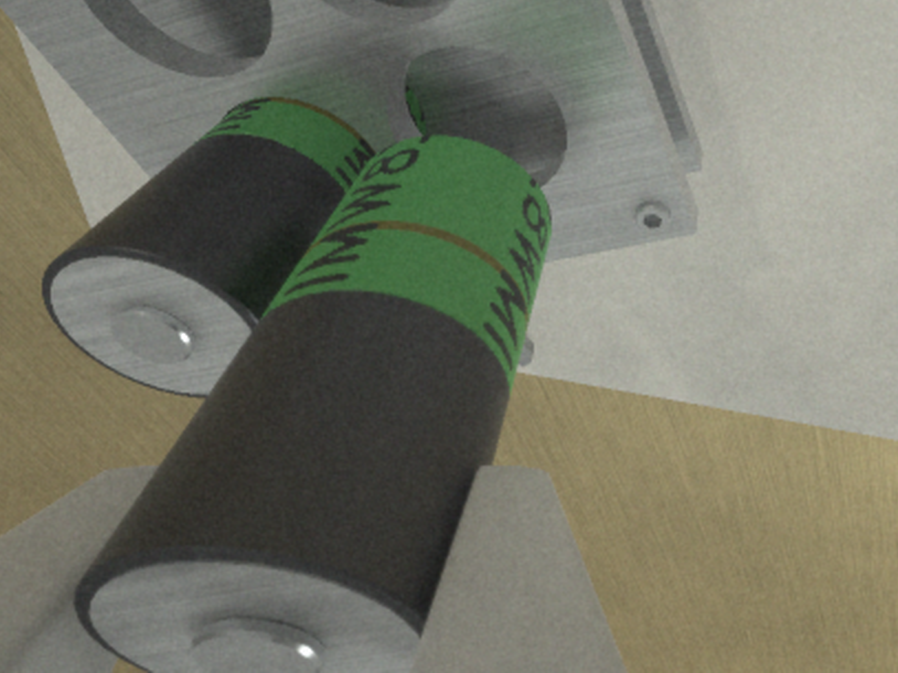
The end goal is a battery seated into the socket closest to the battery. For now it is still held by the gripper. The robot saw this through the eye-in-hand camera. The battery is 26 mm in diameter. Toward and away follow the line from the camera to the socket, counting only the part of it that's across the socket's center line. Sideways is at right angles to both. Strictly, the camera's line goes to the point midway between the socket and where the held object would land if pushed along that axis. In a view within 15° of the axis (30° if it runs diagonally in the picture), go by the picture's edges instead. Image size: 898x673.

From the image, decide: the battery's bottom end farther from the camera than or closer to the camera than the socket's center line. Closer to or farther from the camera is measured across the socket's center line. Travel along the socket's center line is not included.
farther
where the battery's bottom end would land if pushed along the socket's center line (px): (487, 156)
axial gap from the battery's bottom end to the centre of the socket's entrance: 14.1 mm
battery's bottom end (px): (456, 214)

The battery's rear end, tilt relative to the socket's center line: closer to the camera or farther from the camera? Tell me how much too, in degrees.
2 degrees closer

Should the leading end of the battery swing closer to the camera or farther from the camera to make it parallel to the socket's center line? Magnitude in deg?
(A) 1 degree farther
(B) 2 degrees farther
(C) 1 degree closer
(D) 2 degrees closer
D

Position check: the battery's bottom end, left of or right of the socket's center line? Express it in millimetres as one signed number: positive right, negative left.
3.2
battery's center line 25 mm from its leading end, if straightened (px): (374, 366)
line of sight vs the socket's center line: 38 degrees
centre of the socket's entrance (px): (477, 128)
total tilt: 3 degrees
